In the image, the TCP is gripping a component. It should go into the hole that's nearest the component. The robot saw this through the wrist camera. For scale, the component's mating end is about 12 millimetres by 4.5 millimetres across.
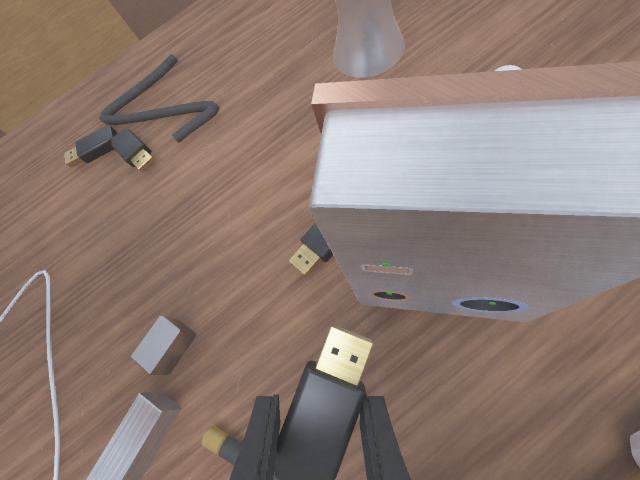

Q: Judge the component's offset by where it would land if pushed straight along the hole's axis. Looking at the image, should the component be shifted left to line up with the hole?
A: No
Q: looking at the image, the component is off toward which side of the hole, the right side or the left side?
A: the left side
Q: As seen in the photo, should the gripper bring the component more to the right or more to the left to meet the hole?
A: It should bring it more to the right.
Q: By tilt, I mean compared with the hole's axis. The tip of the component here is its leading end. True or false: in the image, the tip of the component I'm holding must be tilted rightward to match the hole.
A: False
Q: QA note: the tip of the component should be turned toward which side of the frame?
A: Left
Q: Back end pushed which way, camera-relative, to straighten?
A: Toward the camera.
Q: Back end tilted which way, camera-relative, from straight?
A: Away from the camera.
